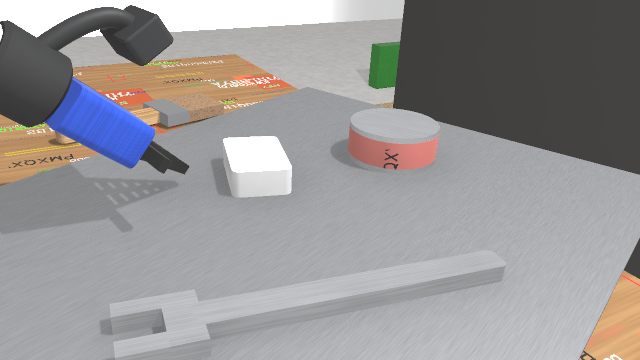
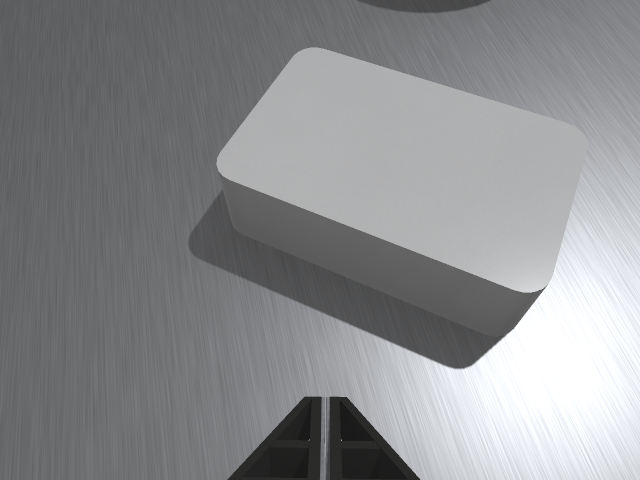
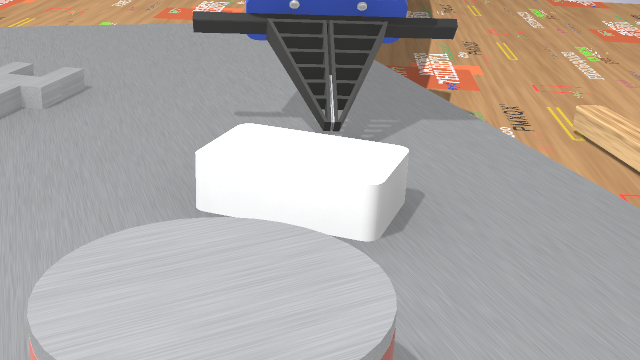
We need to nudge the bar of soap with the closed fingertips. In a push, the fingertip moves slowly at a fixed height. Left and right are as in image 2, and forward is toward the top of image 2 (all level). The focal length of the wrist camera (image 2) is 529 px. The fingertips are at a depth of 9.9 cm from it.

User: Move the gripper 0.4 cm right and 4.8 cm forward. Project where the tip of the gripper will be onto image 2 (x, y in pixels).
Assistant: (341, 204)

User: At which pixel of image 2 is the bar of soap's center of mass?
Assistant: (398, 180)

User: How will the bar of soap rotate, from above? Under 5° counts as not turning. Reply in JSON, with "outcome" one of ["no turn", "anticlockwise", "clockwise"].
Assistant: {"outcome": "clockwise"}

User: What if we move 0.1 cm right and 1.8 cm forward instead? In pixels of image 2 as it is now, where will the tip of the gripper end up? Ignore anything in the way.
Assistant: (330, 326)

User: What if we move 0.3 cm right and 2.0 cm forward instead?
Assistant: (339, 315)

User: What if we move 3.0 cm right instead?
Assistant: (488, 414)

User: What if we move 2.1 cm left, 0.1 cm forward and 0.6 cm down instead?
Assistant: (217, 418)
